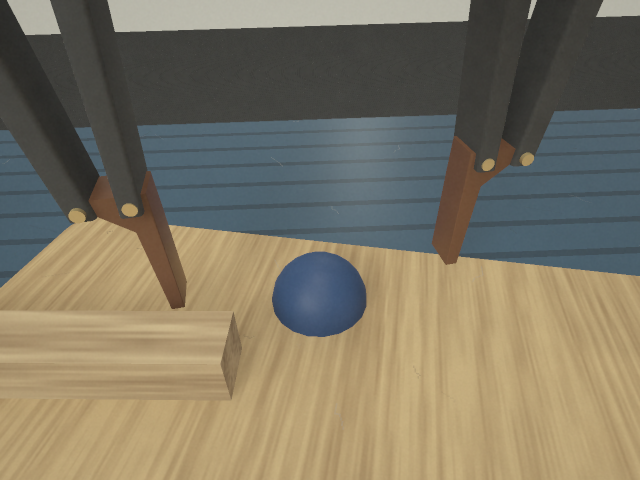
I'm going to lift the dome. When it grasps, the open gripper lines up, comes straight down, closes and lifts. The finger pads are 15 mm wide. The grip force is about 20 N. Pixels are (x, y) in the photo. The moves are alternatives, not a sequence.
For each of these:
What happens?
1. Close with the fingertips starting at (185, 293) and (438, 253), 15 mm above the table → It slips out of the fingers as they lift.
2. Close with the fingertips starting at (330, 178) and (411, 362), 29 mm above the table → The fingers miss it, and close on air.
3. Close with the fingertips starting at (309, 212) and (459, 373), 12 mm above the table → It slips out as the fingers close.
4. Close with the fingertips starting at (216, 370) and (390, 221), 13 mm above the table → A finger hits the mallet on the way in.
